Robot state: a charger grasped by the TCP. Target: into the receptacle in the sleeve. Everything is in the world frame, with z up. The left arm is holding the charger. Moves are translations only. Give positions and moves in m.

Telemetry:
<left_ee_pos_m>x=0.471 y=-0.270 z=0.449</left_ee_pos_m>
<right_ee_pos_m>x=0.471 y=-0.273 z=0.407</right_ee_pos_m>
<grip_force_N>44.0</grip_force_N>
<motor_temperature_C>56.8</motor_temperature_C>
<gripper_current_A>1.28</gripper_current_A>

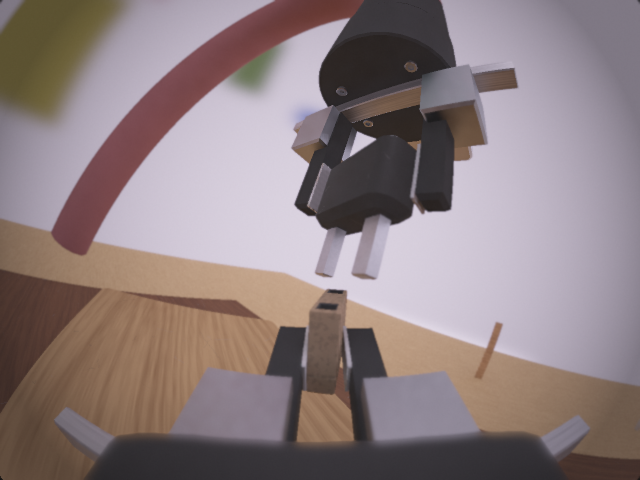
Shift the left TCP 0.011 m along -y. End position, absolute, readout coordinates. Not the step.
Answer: x=0.471 y=-0.281 z=0.449
